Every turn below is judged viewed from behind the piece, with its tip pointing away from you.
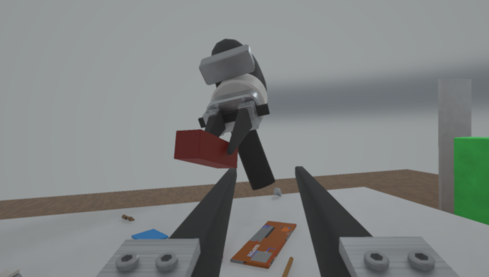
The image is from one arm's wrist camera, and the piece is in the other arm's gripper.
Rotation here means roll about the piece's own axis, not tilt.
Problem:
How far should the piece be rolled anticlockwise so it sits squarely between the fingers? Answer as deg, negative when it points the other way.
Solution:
-9
